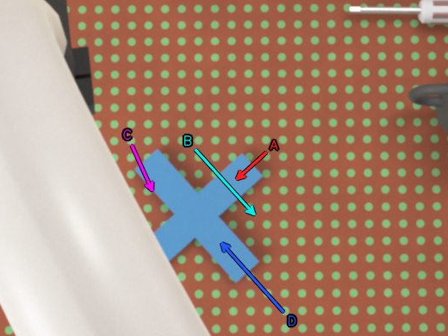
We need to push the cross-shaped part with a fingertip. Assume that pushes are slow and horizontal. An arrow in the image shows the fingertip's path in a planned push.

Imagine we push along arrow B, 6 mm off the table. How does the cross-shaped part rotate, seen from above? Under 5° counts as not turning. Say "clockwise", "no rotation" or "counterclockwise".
clockwise
